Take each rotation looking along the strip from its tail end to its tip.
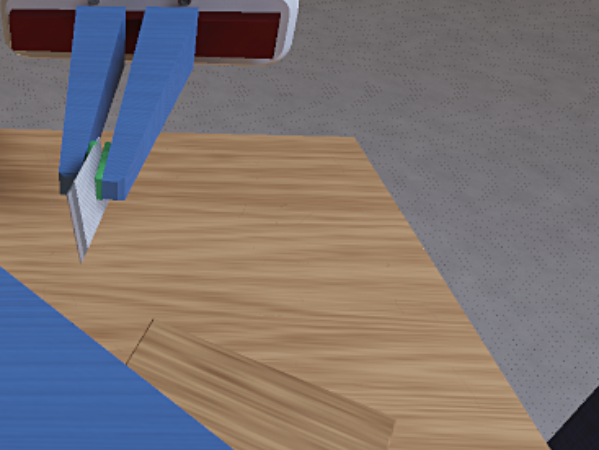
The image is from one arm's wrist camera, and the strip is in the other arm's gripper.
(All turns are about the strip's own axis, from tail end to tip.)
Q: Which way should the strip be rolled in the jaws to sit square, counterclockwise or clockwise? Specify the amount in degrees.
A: Counterclockwise, 12.9 degrees
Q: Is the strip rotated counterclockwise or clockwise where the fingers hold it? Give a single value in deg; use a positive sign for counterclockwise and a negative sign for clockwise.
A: -12.9
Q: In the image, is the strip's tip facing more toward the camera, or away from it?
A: Toward
